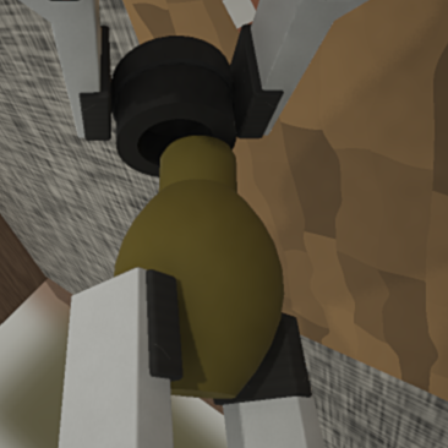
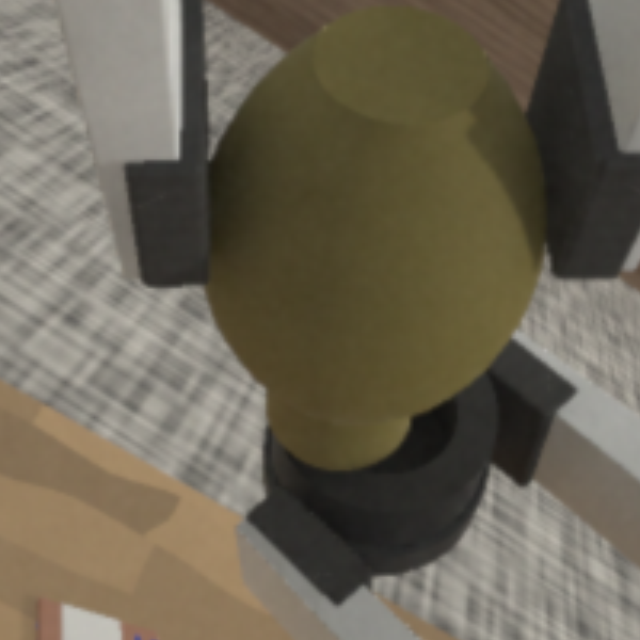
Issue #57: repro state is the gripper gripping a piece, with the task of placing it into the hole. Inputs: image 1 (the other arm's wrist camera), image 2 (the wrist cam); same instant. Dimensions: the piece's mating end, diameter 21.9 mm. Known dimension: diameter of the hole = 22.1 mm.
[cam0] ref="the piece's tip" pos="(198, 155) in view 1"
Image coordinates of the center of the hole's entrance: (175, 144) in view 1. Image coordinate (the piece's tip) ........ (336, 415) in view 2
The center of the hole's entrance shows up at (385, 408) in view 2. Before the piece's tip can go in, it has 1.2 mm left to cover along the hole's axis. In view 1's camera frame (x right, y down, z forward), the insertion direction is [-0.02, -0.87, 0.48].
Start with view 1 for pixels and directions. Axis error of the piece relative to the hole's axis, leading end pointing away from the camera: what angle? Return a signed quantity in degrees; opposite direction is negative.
-2
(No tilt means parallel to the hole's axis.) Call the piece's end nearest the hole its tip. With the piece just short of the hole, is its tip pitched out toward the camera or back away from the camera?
Out toward the camera
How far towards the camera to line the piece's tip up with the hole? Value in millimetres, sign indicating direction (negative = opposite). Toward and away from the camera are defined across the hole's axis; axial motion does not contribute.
5.0
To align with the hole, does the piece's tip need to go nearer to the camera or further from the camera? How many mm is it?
5.0 mm nearer
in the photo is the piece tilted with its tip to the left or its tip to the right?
right
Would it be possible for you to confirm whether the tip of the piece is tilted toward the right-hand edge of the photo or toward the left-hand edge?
It is tilted toward the right-hand edge.
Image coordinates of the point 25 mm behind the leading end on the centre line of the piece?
(196, 233)
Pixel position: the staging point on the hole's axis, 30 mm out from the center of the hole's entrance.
(183, 238)
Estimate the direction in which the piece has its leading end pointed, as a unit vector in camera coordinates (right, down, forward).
[0.08, -0.89, 0.44]
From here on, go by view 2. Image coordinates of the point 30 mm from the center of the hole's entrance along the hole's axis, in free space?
(409, 297)
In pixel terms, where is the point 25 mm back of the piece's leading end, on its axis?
(355, 310)
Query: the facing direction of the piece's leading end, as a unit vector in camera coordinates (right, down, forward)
[-0.04, 0.52, 0.85]
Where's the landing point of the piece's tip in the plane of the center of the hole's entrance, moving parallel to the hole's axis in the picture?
(335, 418)
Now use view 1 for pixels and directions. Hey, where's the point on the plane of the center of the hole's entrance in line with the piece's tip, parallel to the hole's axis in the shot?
(197, 152)
